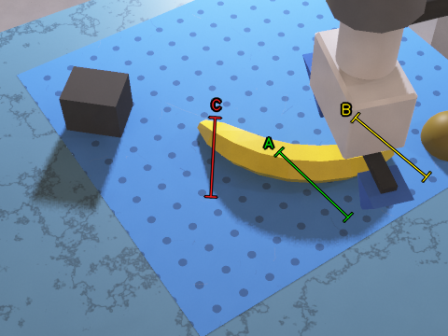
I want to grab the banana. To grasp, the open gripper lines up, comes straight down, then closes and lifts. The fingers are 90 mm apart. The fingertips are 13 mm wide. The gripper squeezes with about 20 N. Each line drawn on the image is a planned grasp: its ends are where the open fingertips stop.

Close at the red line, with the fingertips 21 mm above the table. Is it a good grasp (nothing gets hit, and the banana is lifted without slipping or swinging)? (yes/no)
no
